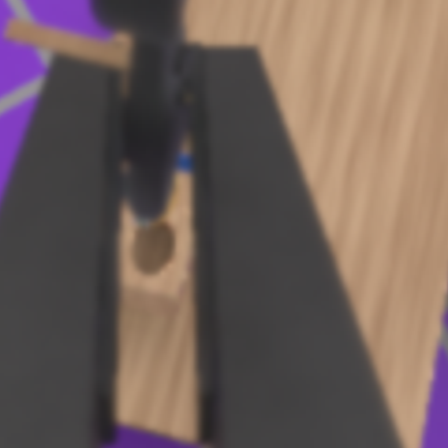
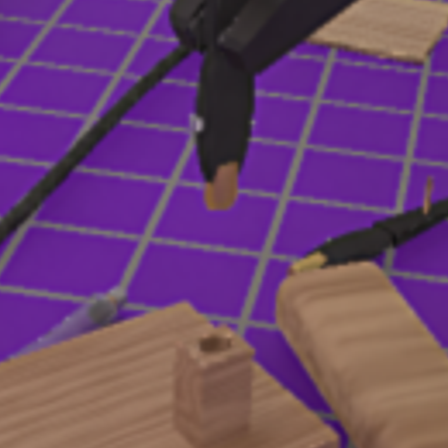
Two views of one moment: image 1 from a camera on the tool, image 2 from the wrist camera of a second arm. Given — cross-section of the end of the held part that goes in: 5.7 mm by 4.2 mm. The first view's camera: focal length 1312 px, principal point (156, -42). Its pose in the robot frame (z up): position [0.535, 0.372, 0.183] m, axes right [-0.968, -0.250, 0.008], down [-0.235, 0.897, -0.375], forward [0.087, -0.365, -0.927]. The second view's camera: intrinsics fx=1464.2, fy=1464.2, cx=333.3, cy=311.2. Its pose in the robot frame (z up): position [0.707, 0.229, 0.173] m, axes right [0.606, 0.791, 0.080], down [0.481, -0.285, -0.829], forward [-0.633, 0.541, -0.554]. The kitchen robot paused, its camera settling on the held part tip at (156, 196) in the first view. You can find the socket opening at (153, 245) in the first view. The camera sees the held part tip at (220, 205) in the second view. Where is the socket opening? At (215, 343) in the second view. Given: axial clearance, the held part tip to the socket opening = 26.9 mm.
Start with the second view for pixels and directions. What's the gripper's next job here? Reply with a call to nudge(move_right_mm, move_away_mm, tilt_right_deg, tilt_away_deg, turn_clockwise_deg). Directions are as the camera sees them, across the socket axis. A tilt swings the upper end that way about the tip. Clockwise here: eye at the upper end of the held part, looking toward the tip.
nudge(0.1, -0.1, 0, 0, 0)
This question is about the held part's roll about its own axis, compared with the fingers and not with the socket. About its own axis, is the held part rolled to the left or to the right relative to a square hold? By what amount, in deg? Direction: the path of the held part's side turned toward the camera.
15° left
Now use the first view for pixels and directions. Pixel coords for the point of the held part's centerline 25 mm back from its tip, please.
(156, 130)
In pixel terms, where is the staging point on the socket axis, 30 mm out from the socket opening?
(155, 190)
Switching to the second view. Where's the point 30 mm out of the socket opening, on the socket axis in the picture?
(221, 188)
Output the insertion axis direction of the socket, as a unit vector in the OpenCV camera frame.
[-0.08, 0.83, 0.55]
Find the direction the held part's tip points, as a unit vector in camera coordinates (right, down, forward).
[-0.08, 0.82, 0.56]
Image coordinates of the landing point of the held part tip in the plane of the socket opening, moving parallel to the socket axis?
(214, 343)
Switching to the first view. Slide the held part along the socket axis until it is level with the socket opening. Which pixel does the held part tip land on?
(154, 245)
